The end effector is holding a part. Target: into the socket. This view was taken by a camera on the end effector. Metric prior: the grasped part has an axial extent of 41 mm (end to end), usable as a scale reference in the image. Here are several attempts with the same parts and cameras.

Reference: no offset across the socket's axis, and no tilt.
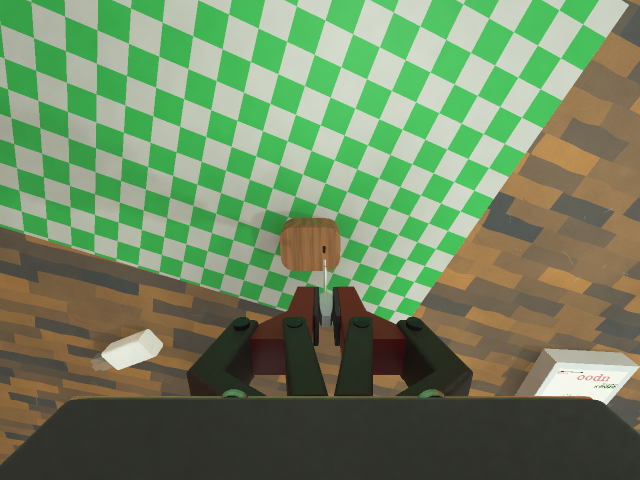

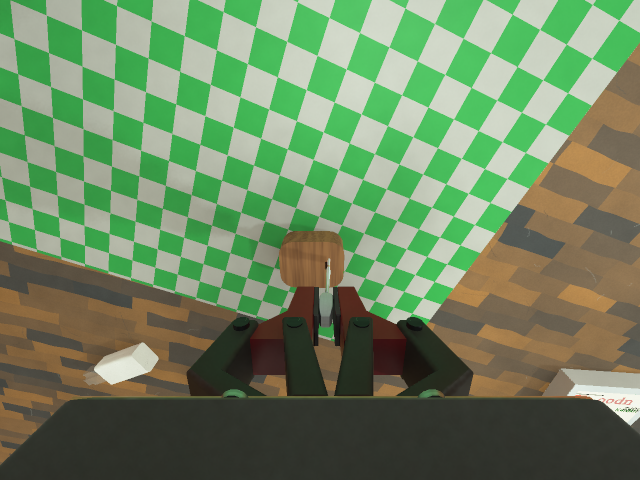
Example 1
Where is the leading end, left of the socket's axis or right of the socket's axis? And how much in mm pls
1 mm right
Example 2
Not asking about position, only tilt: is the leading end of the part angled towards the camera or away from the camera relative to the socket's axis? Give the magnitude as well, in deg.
1° towards

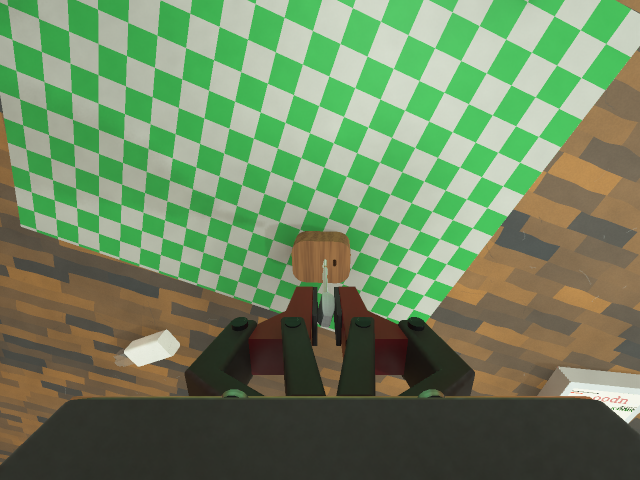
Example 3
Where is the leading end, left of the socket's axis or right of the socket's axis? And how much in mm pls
5 mm left
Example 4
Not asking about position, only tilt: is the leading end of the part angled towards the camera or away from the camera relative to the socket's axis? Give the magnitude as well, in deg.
1° away

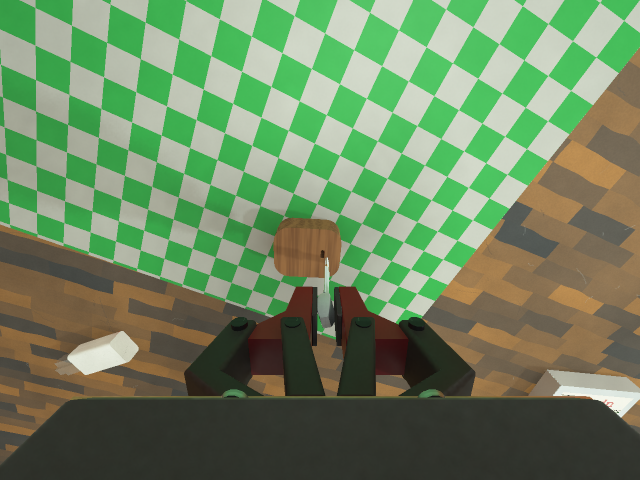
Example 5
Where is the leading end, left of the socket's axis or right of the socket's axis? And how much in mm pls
2 mm right
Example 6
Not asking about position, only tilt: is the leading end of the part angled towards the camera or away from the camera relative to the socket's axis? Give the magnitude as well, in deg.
2° towards

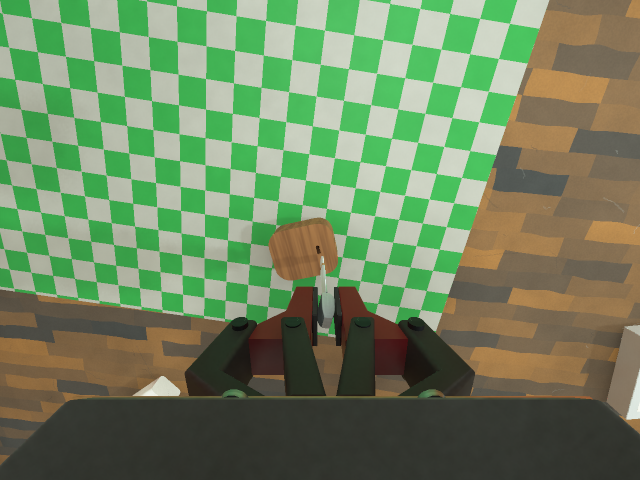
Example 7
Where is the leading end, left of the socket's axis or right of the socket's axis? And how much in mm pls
2 mm right
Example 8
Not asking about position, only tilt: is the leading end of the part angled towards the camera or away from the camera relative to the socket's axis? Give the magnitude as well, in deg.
11° towards

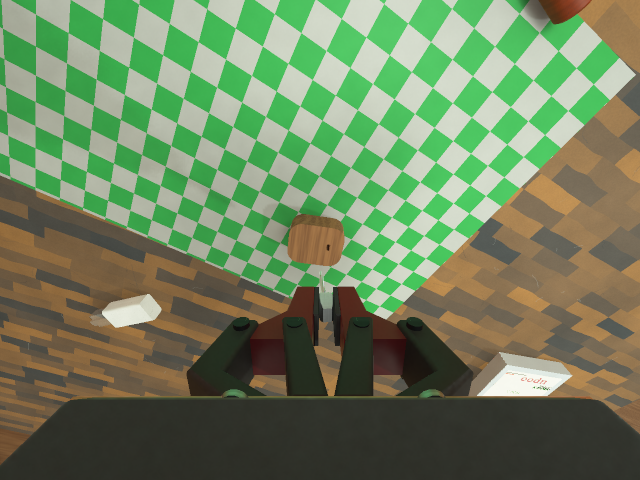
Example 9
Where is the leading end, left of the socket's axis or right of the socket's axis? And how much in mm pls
4 mm left
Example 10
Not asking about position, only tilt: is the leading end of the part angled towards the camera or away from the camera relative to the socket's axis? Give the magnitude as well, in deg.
18° away
